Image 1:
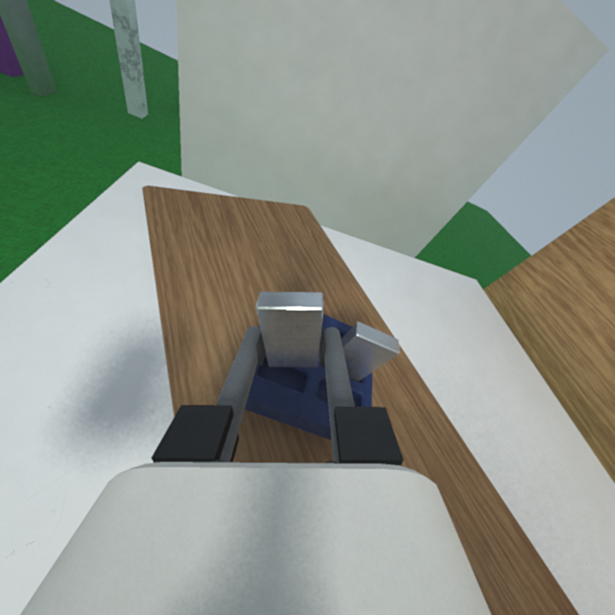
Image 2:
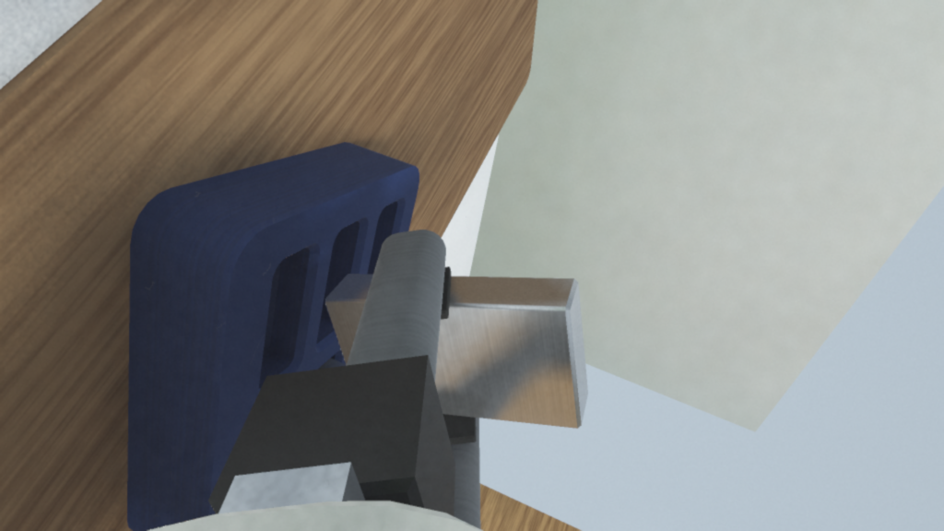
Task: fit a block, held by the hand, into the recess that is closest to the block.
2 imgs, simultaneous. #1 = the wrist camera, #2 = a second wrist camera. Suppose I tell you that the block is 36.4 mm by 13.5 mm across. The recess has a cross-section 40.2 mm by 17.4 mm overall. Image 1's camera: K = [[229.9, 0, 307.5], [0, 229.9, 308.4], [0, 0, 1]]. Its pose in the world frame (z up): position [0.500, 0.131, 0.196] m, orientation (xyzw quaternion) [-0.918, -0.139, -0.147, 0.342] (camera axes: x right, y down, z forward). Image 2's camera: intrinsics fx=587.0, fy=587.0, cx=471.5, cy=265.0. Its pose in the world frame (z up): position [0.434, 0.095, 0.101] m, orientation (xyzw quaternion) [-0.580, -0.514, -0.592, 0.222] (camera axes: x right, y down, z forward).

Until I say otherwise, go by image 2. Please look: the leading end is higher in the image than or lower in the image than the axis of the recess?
higher
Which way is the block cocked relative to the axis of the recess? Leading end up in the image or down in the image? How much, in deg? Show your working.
Leading end at (352, 340)
50 mm back along its center line: (527, 352)
If it were straight, that would be at (519, 412)
The difference has a component of 56.6 px up in the image
At about 3.96 px/mm, that's 56.6 / 3.96 = 14.3 mm
Its rear end leans asin(14.3 / 50) = 17° that way, so its leading end points down in the image
So: 17° down
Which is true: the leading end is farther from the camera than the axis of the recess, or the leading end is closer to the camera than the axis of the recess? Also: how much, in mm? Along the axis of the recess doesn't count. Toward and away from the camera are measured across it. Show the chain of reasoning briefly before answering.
Image 2: leading end at (352, 340), recess at (289, 321)
Image 1: leading end at (293, 359), recess at (284, 373)
Let g be the gap along the axis, d the offset away from image 2's camera, and s the offset downward in image 2
s ≈ -2.0 mm
In image 2 it looks 17.5 mm out along the axis: 0.9 g + 0.43 d = 17.5
In image 1 it looks 12.3 mm out along the axis: 0.46 g + 0.84 d - 0.27 s = 12.3
Solving: g = 17.3 mm, d = 4.5 mm
So: 4.5 mm farther
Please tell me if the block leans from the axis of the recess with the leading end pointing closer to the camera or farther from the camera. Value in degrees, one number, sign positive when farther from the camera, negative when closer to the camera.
13
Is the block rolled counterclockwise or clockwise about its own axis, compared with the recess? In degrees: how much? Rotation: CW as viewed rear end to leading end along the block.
12° counterclockwise
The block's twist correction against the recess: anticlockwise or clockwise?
The twist correction is clockwise.
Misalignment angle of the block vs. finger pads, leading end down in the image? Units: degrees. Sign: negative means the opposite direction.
0
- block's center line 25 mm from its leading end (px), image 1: (292, 339)
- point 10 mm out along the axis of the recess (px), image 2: (320, 335)
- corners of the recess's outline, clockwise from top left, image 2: (278, 267), (317, 247), (298, 365), (262, 395)
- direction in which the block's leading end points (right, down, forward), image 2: [-0.94, -0.01, 0.34]
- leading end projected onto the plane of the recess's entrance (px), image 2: (299, 317)
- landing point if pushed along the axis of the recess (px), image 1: (287, 368)
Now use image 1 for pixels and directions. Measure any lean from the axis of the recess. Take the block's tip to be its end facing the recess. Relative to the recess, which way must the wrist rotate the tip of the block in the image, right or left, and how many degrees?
Left, 21 degrees
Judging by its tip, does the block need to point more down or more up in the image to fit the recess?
up
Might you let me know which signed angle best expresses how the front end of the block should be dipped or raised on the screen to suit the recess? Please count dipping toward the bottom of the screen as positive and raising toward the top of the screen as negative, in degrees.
-4°
